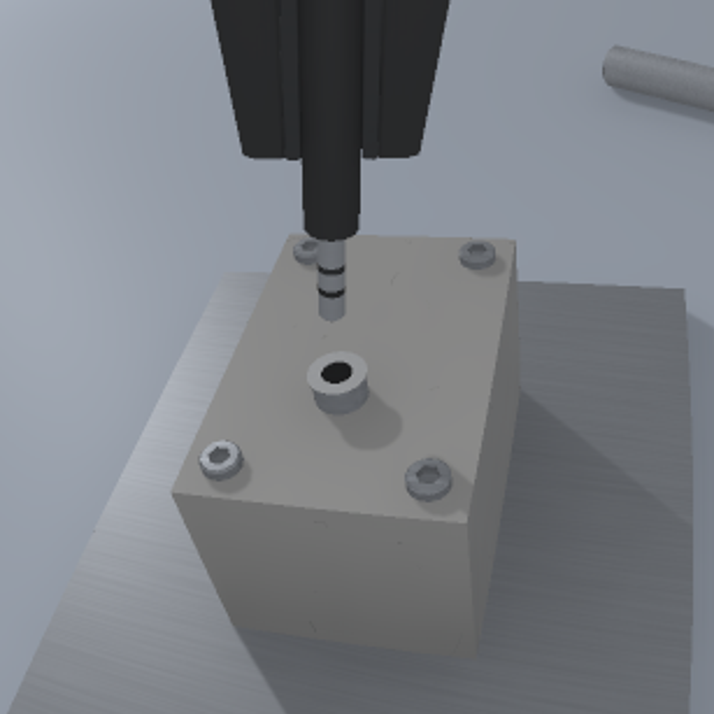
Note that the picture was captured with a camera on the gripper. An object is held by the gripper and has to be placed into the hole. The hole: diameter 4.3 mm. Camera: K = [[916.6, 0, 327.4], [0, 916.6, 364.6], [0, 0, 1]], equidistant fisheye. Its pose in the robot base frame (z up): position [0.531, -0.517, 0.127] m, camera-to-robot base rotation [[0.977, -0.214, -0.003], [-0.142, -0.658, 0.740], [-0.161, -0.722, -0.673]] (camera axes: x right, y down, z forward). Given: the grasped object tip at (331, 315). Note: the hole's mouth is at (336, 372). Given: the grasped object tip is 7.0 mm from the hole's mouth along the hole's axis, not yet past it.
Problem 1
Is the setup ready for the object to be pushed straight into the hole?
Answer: No. Swing the object's top 9° left, pivoting on its bottom. Shift the object 0.9 mm left and 3.3 mm closer to the camera. Then guide it straight in.
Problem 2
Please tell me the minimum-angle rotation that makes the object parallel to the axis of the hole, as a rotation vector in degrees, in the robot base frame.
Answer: [0, -9, 0]
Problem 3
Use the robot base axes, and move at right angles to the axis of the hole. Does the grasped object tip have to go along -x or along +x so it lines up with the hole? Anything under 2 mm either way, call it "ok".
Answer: ok
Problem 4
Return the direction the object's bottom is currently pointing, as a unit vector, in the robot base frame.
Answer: [-0.16, 0.00, -0.99]
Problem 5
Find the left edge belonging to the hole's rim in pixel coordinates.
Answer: (321, 375)
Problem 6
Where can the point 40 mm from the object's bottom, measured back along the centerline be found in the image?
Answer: (330, 23)
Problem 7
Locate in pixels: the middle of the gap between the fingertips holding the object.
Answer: (331, 146)
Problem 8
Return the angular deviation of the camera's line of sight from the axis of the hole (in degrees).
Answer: 47°
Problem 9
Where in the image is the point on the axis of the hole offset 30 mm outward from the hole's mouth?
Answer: (295, 181)
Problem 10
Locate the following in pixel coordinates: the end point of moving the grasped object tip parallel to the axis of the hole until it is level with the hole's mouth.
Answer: (340, 354)
